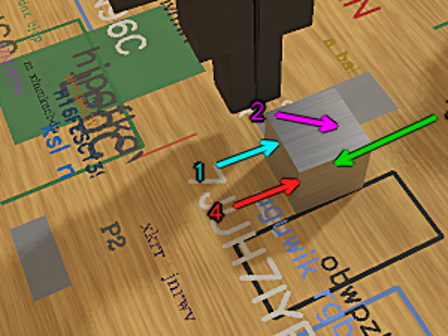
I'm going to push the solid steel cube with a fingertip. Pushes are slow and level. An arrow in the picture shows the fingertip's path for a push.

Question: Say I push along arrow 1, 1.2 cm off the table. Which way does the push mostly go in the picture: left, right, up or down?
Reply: right

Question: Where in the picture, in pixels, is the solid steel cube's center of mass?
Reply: (315, 151)

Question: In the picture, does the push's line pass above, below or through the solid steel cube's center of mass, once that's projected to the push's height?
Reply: Above it

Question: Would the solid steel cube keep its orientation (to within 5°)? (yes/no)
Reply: no
